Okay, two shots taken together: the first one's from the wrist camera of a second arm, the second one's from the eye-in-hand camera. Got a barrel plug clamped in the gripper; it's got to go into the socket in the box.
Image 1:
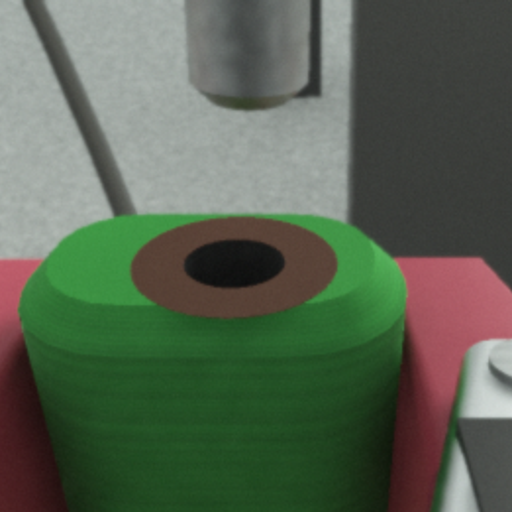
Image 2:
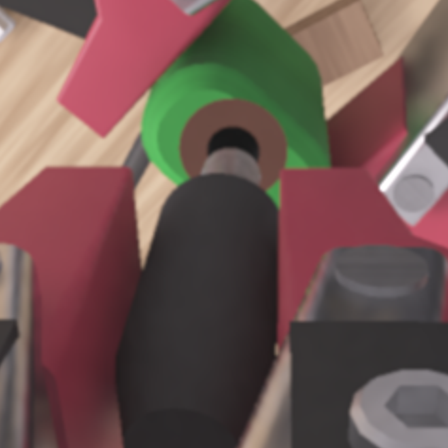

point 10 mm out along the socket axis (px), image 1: (223, 74)
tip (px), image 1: (248, 97)
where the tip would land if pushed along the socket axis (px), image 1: (256, 281)
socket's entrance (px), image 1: (234, 263)
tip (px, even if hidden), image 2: (232, 171)
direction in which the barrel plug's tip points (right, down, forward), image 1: [-0.02, 0.77, 0.64]
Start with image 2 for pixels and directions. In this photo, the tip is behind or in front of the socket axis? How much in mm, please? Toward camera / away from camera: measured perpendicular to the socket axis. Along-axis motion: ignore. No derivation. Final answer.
in front, 2.4 mm
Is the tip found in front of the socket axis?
yes
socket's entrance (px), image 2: (233, 151)
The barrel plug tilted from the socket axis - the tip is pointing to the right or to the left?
right
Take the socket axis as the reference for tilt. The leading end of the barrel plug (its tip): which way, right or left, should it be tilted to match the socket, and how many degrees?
Left, 2°
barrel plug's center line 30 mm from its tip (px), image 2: (194, 376)
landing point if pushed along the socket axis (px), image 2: (236, 130)
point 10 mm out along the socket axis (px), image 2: (228, 196)
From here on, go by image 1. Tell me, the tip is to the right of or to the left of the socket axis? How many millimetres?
right, 1.2 mm
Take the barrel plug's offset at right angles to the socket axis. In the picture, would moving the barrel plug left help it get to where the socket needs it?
Yes
